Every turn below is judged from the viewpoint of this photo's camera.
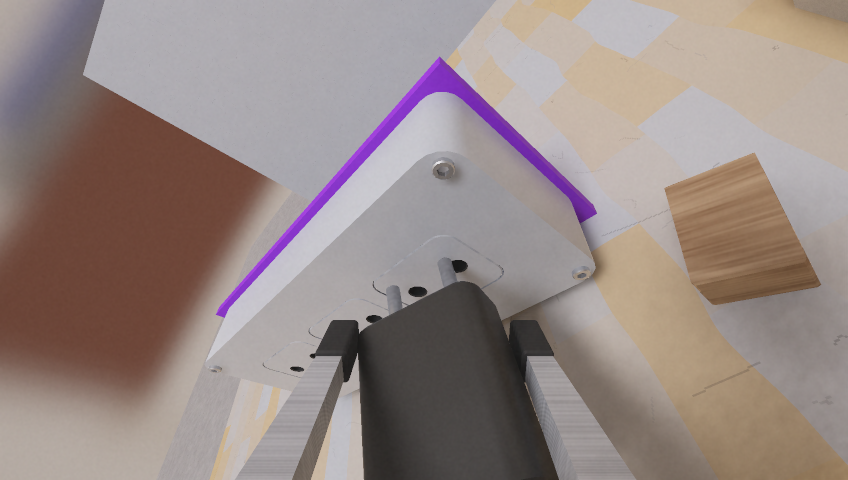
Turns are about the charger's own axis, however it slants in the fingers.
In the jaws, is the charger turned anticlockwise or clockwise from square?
Anticlockwise
